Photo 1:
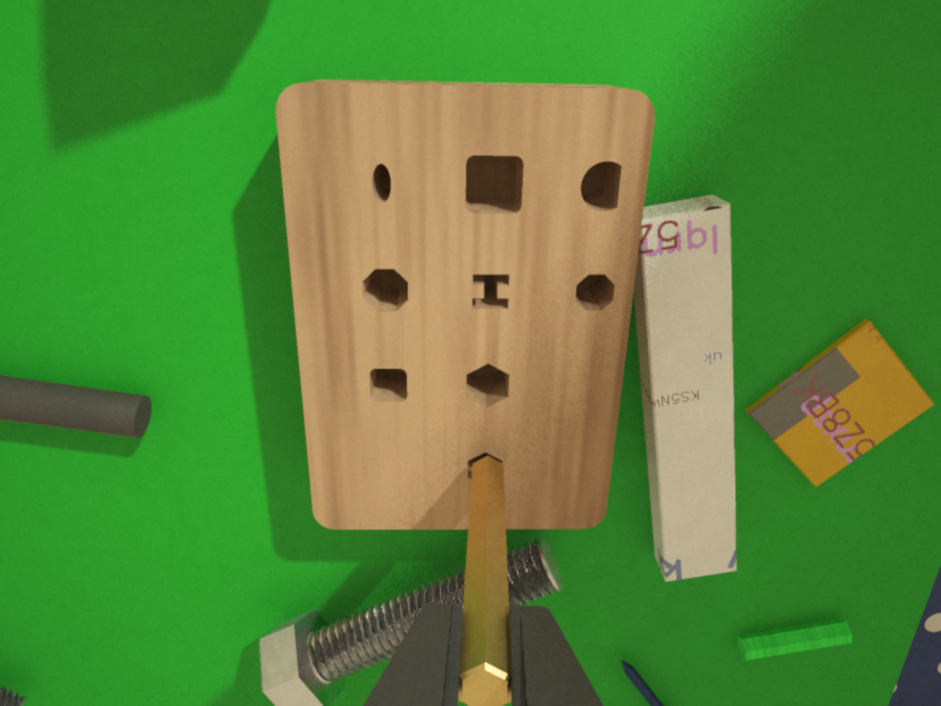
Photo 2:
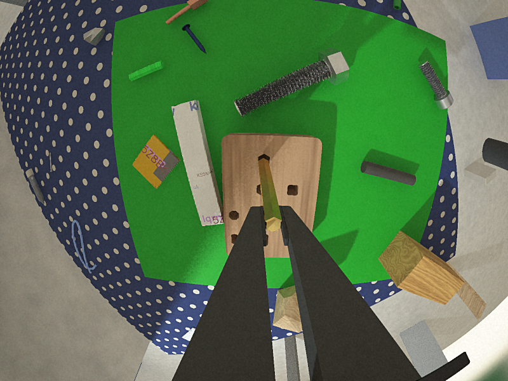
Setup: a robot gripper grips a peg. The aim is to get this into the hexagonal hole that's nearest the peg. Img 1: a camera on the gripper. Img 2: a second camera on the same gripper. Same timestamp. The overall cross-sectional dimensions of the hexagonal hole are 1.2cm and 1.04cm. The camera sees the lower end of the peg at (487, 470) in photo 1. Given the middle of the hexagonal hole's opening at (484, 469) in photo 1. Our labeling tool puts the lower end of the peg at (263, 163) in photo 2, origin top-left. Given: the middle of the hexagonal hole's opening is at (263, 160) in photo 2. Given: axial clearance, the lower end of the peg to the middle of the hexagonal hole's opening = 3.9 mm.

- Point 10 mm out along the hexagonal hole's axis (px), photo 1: (486, 488)
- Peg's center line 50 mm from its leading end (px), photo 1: (486, 565)
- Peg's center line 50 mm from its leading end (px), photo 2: (267, 190)
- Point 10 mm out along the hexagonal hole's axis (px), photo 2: (264, 162)
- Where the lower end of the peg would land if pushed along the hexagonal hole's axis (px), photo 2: (263, 162)
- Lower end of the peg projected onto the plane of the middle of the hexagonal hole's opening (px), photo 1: (487, 463)

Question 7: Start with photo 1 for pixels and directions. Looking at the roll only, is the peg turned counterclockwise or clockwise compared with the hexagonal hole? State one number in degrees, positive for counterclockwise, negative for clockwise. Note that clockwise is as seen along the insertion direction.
+1

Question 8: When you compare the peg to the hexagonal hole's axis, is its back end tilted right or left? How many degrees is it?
Left, 3°

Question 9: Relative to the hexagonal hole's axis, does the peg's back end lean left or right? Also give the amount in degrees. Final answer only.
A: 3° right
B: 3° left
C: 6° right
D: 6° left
B

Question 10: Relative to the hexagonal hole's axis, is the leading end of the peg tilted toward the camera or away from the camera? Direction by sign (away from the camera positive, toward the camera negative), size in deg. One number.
+10

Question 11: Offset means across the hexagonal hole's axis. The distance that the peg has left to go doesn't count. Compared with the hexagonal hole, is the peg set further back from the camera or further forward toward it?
Further forward

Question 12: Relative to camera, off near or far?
Near
